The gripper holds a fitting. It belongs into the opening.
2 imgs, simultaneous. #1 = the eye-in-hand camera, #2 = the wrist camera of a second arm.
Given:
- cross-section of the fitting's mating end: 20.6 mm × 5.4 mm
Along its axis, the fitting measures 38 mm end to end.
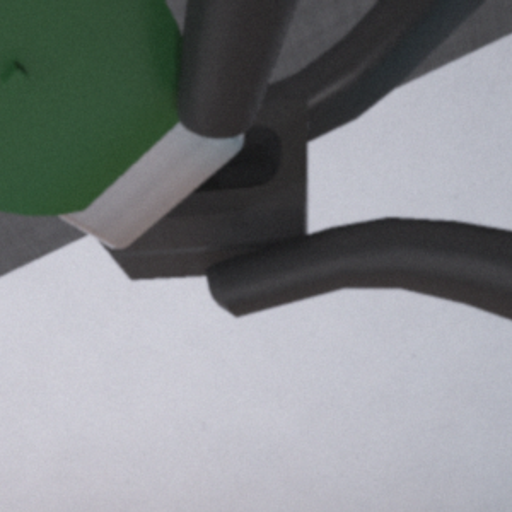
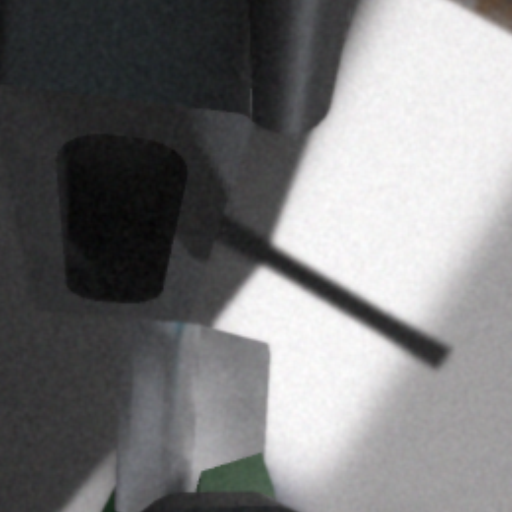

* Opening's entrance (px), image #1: (189, 163)
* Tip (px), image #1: (171, 186)
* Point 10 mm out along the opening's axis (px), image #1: (172, 118)
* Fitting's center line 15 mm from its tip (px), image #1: (92, 119)
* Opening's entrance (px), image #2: (118, 237)
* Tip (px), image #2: (208, 333)
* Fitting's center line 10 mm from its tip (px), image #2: (201, 464)
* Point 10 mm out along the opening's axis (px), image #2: (115, 362)
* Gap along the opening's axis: 7.2 mm
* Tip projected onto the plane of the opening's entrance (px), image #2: (207, 247)
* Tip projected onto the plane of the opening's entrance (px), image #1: (183, 213)
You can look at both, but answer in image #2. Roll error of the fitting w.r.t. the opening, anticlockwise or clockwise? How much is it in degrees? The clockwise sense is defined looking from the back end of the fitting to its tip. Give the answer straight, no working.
29° anticlockwise
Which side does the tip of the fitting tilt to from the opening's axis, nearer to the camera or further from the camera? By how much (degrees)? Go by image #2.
19° nearer
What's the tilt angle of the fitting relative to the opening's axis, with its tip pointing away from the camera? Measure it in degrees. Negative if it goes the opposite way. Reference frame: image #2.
-19
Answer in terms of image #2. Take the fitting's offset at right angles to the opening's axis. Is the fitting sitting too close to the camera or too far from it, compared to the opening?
Too far
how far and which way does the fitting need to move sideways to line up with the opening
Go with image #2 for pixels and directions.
6.8 mm left
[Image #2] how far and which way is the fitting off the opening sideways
6.8 mm right
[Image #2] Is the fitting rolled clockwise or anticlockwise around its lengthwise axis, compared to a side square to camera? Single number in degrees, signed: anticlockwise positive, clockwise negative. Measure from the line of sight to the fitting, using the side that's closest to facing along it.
20
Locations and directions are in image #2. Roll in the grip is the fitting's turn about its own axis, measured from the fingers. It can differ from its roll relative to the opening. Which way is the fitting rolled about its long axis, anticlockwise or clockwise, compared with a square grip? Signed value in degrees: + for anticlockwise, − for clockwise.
25
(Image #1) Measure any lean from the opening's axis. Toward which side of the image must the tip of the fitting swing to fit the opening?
Left
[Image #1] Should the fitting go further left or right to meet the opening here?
right
